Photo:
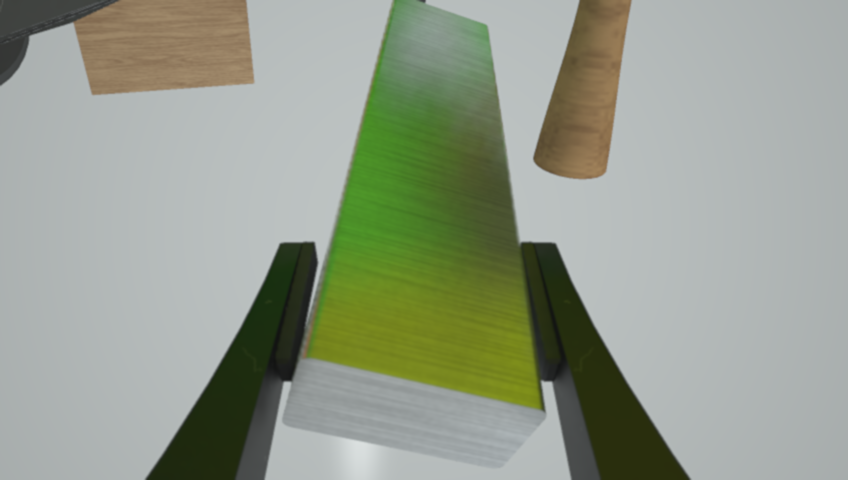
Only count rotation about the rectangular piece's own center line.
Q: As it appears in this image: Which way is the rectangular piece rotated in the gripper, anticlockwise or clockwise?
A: Clockwise
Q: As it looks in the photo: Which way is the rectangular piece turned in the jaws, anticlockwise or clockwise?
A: Clockwise
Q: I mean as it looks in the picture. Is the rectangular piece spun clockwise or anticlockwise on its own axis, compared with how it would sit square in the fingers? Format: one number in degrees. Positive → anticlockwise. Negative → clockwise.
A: -17.7
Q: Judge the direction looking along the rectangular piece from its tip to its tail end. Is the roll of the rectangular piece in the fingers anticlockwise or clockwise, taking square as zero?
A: Anticlockwise
